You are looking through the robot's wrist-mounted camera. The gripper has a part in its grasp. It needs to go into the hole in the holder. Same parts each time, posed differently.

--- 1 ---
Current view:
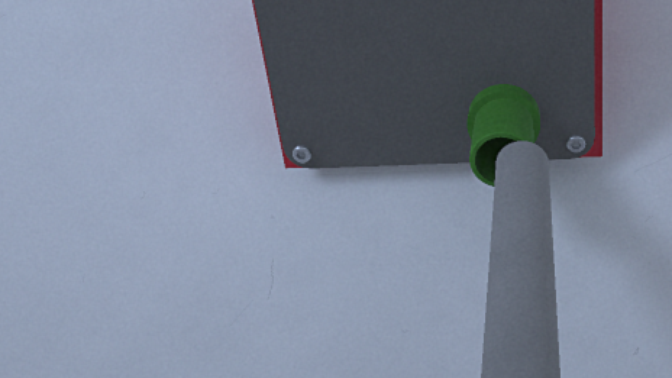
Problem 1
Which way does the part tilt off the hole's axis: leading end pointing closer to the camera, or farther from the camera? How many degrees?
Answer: 0 degrees

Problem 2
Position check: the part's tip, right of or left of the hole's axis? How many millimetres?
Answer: 5.3 mm right

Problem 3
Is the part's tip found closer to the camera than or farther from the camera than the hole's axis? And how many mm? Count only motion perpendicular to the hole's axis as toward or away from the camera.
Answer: 0.6 mm closer

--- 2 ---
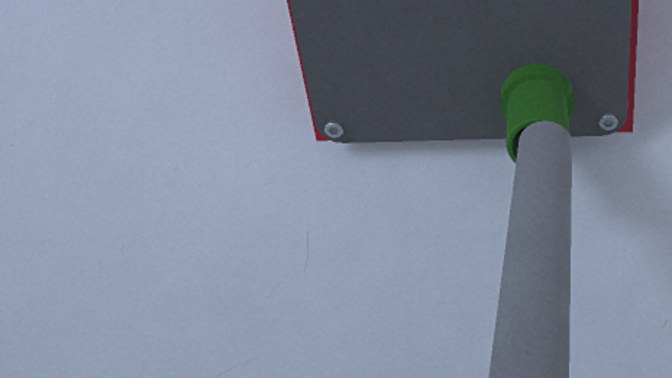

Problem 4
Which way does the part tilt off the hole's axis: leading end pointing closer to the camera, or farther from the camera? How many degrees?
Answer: 2 degrees farther

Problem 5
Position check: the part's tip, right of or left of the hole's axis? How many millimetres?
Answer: 1.8 mm right

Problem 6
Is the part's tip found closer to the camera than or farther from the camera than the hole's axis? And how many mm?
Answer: 3.8 mm closer

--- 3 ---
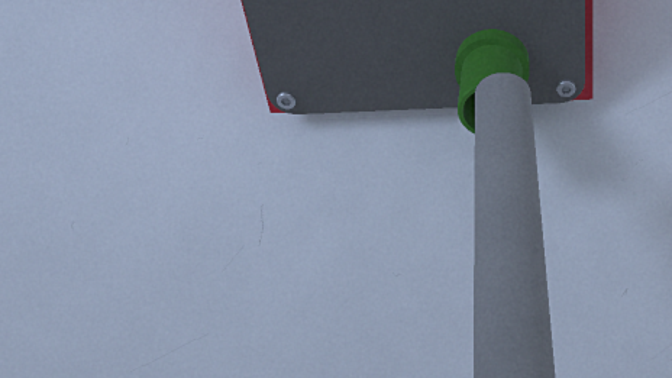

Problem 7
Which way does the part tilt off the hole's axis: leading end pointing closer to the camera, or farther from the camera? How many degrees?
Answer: 7 degrees closer

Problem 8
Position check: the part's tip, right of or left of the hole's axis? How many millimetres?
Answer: 2.9 mm right

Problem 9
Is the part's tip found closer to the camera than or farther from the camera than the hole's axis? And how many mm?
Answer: 9.0 mm closer

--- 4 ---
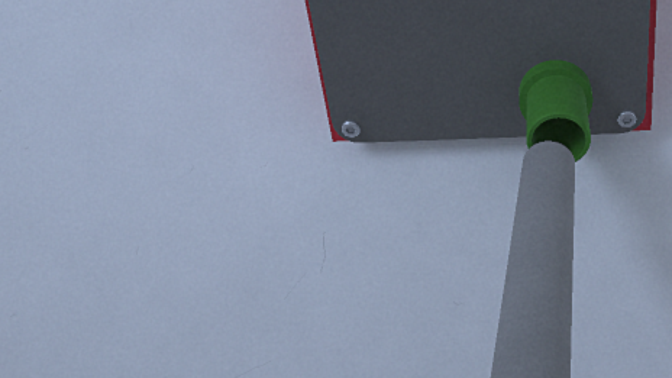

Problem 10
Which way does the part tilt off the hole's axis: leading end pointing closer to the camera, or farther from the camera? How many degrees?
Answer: 5 degrees farther

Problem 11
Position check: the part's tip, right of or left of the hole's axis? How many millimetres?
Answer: 2.8 mm left

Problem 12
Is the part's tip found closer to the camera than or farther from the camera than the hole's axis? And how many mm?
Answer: 4.2 mm farther

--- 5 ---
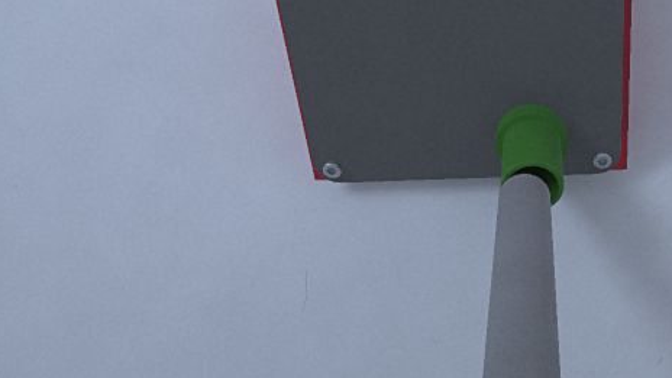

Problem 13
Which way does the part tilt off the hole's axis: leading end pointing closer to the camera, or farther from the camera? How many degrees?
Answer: 11 degrees farther

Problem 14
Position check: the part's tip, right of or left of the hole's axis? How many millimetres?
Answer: 2.1 mm left

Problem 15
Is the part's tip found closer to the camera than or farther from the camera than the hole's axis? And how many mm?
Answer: 0.7 mm farther

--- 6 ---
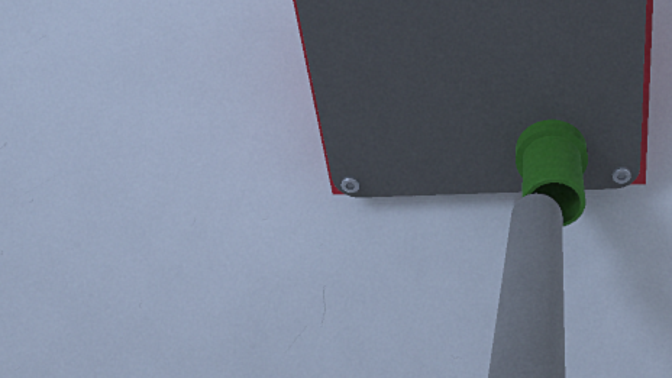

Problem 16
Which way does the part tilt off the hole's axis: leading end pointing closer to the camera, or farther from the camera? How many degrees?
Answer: 15 degrees farther

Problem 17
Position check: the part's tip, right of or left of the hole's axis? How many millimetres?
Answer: 4.6 mm left

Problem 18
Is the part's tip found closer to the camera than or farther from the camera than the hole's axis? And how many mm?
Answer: 2.7 mm farther

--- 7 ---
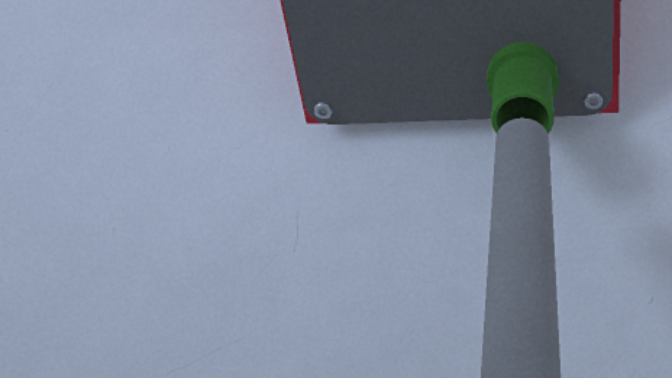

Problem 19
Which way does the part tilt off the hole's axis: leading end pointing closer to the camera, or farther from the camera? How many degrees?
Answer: 0 degrees

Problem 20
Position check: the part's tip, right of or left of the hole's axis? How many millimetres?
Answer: 0.0 mm

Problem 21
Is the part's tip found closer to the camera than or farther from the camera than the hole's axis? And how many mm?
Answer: 0.0 mm

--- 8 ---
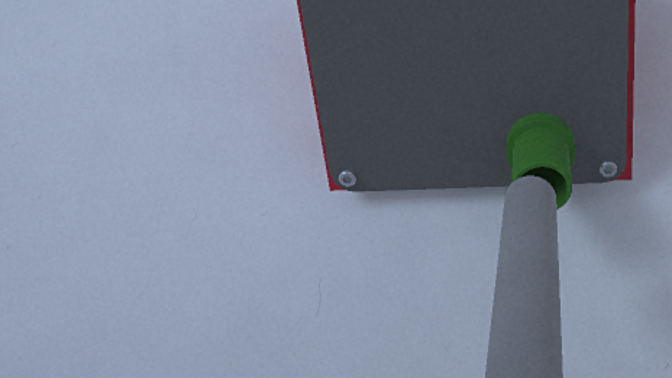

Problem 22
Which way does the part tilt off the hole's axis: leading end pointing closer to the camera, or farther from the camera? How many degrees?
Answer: 7 degrees farther

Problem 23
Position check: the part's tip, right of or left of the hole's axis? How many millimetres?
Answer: 3.1 mm left

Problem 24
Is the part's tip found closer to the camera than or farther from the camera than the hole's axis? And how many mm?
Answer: 3.0 mm closer
